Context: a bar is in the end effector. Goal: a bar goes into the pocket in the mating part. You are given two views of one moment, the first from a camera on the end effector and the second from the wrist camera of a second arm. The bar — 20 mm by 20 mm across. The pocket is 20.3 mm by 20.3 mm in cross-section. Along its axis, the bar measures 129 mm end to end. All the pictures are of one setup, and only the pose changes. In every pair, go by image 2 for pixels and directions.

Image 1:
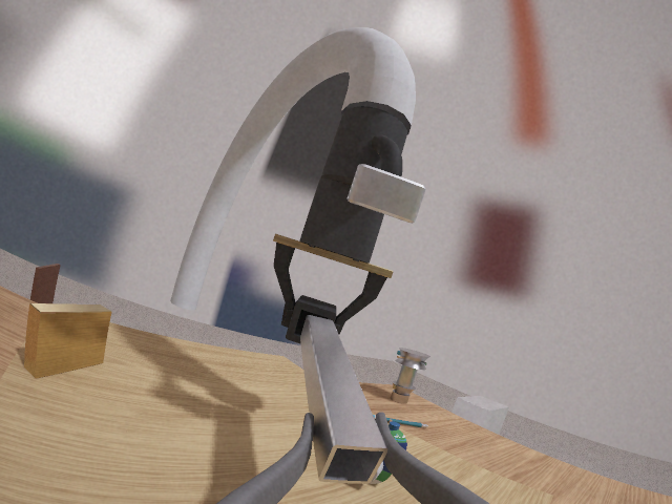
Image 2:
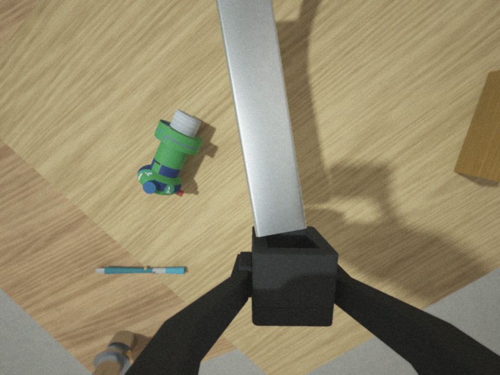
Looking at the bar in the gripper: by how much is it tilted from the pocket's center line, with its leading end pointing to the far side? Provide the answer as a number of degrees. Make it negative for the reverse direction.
-3

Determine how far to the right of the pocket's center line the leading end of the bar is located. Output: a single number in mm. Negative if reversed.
-4.9

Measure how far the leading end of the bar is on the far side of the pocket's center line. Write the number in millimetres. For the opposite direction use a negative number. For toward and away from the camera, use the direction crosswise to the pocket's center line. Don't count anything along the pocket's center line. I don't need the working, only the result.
-1.0

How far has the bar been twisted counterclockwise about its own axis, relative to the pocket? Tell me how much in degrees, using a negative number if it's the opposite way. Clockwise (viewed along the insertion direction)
1

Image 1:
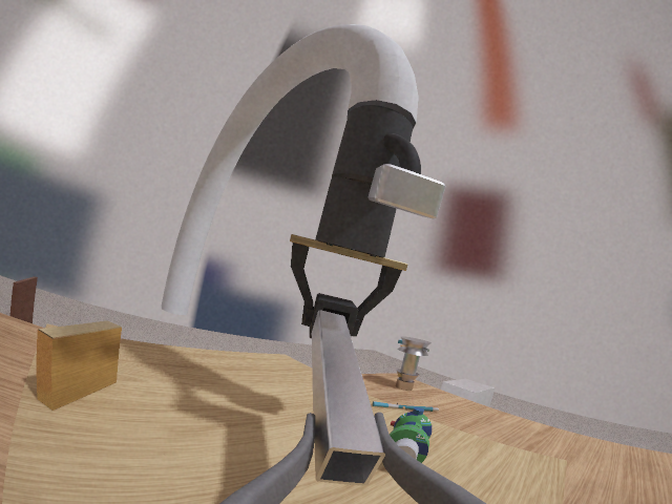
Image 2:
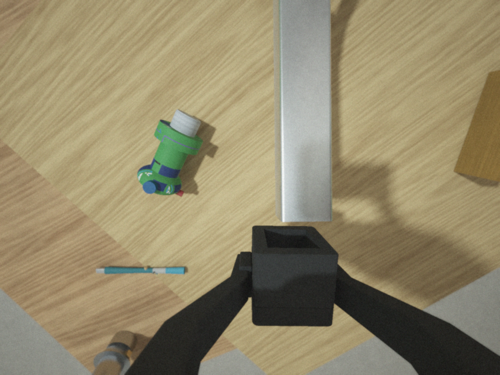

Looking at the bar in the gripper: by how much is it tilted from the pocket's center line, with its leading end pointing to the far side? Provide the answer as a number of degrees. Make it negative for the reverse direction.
-8

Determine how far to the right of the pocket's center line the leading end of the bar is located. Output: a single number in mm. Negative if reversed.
4.6

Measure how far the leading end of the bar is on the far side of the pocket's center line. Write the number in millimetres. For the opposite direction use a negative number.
1.3

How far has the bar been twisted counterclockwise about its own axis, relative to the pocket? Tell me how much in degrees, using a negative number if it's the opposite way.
-2

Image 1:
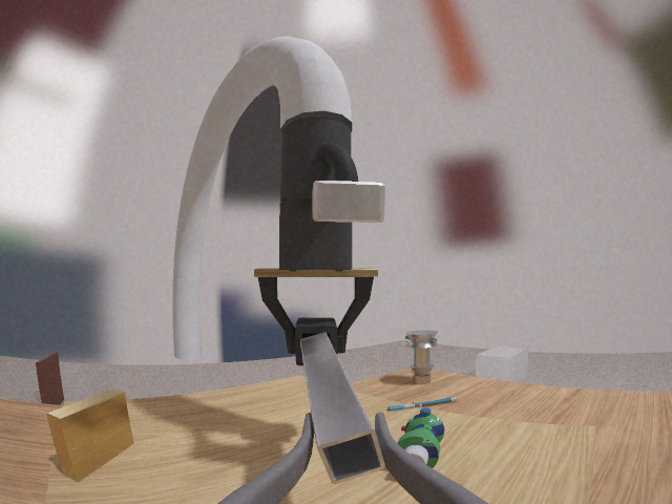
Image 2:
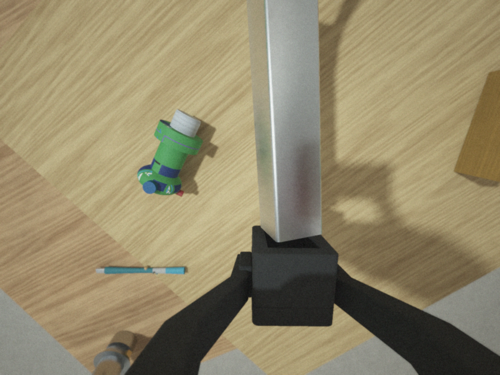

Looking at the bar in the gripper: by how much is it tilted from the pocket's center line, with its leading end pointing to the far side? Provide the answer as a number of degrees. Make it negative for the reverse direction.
1

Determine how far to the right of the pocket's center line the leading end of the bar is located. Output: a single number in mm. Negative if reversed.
-0.1

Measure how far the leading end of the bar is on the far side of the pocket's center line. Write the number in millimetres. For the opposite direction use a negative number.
0.0

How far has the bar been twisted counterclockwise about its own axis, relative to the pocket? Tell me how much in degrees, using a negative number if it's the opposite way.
15

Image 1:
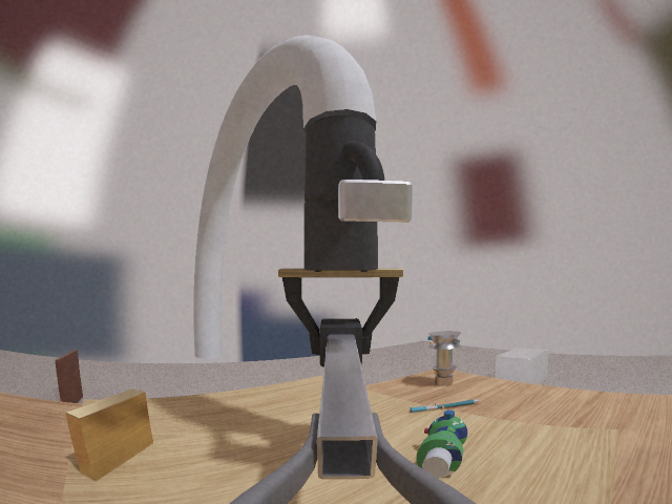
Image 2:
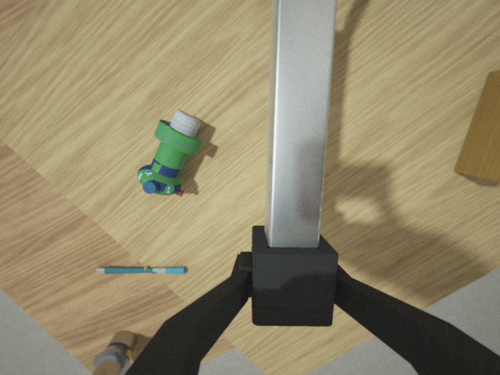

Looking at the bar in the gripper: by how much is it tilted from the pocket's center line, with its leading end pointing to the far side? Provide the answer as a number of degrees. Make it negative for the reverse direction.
0

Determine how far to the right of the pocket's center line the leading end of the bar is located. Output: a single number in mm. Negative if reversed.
0.0

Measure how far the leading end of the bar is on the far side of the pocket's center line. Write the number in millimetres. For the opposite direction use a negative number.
0.0

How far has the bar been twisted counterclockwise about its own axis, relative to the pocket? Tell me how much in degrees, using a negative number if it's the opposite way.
0

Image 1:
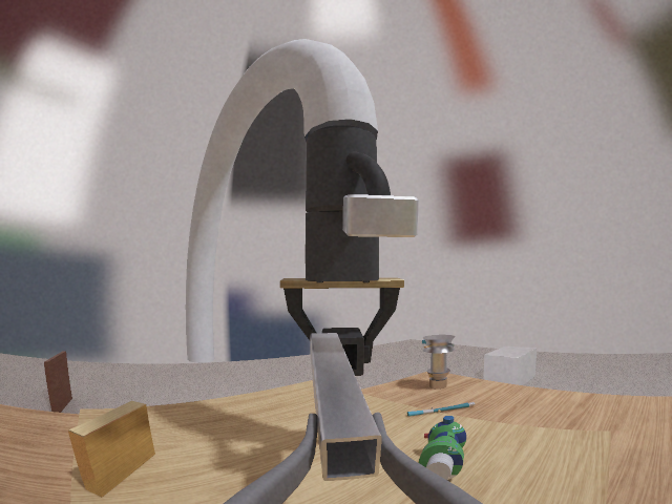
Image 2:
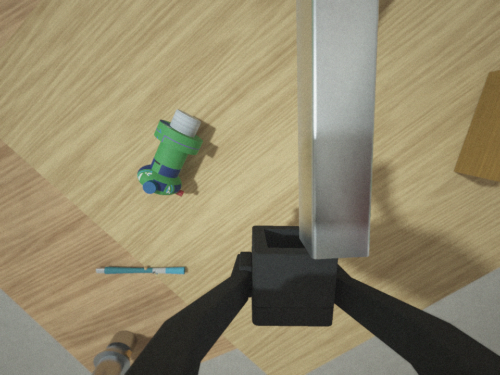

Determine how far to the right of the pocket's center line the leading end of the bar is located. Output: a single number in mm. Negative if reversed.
16.4

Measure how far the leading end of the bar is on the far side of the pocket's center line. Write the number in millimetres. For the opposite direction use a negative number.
-4.8

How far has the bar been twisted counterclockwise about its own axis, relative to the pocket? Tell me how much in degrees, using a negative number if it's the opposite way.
0

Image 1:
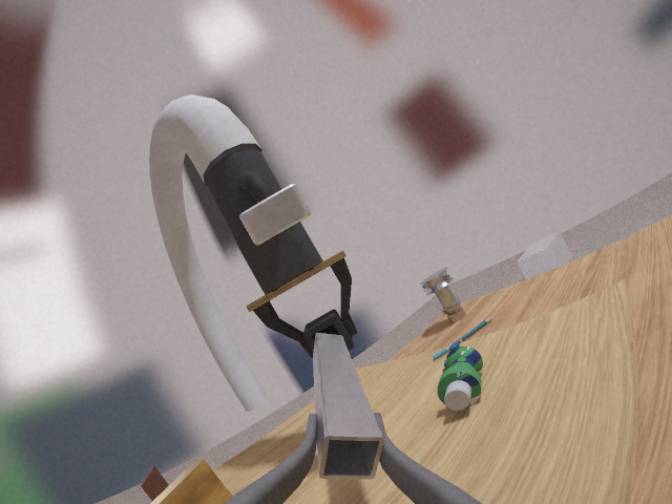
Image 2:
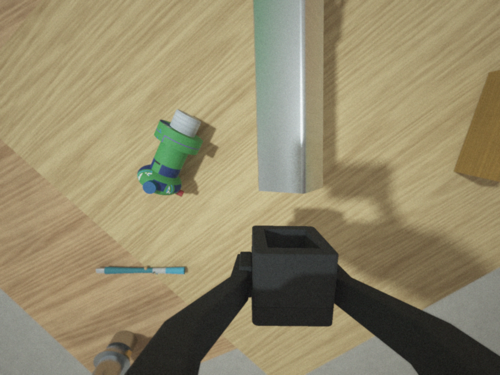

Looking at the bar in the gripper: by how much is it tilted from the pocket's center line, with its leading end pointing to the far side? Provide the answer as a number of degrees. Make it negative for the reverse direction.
-1

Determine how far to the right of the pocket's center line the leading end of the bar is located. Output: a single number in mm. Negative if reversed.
-0.2

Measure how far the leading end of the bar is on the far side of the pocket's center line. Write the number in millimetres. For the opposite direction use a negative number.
-1.9
